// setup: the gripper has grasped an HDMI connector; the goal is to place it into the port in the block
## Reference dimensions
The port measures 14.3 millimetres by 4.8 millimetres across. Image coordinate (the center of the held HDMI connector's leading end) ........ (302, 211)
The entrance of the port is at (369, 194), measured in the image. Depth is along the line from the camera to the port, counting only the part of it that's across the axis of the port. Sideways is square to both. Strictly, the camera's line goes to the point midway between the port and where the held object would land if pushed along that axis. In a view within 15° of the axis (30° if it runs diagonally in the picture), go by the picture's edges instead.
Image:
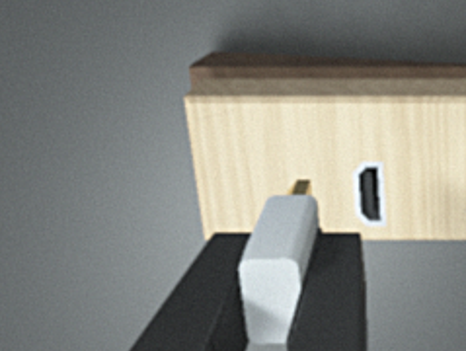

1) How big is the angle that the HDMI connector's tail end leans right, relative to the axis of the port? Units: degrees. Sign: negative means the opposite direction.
2.7

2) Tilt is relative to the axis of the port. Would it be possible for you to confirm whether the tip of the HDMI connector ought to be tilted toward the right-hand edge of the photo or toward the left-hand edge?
It ought to be tilted toward the right-hand edge.

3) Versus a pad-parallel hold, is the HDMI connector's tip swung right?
no

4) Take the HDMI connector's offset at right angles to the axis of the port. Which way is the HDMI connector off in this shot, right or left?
It's off to the left.

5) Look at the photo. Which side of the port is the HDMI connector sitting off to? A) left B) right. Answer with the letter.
A

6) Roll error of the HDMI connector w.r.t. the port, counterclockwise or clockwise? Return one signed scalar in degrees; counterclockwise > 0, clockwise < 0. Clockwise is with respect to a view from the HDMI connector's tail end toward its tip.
0.0

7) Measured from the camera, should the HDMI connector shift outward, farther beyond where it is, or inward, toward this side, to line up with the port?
Outward

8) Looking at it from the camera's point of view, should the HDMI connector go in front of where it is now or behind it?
behind

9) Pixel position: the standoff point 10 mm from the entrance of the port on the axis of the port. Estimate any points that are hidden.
(363, 213)

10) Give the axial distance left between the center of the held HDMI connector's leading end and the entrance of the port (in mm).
32.9

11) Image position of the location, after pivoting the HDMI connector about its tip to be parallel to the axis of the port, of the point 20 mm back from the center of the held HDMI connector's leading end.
(279, 262)

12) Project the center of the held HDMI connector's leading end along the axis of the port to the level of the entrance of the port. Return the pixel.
(330, 148)

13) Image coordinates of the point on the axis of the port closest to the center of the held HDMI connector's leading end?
(349, 263)
